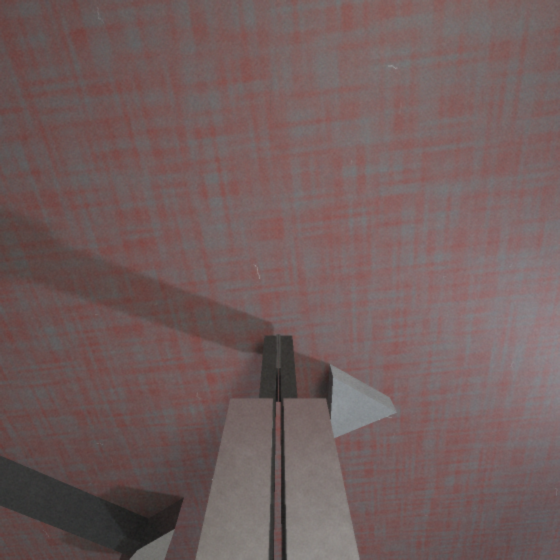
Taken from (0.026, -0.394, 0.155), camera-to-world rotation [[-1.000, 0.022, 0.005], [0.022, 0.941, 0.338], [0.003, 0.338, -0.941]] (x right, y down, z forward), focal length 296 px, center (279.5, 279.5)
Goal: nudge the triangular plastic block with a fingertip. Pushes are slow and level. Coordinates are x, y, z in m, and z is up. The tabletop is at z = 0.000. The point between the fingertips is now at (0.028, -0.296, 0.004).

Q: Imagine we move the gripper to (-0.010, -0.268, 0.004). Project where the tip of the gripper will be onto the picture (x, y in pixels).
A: (341, 387)

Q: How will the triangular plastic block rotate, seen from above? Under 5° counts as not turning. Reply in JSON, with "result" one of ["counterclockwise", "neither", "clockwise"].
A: {"result": "clockwise"}
